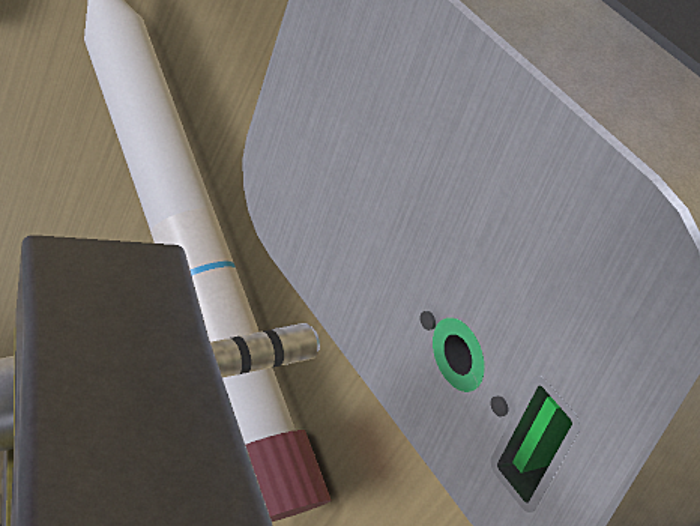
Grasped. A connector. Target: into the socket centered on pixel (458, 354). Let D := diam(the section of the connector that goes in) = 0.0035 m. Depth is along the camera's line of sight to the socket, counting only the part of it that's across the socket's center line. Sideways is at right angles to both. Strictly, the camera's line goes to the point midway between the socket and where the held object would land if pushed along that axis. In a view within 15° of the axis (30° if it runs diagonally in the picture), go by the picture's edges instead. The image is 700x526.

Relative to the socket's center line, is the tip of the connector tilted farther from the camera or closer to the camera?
closer
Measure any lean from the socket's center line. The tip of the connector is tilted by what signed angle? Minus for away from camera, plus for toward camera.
+5°
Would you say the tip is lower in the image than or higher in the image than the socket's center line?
higher
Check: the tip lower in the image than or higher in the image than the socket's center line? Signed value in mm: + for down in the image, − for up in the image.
-4.4
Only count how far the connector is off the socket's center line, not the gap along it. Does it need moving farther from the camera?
Yes.
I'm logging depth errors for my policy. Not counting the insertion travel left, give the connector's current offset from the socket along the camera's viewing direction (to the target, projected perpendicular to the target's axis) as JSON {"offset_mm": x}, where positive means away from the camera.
{"offset_mm": -2.2}
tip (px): [313, 339]
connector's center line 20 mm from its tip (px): [125, 378]
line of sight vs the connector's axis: 63 deg
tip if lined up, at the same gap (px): [314, 387]
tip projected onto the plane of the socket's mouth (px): [457, 308]
